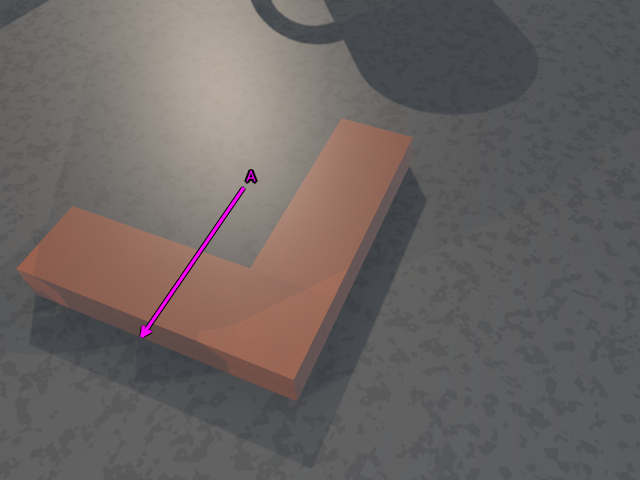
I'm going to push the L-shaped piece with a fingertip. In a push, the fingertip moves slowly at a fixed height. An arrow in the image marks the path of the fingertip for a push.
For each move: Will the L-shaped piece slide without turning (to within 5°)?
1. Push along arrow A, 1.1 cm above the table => No
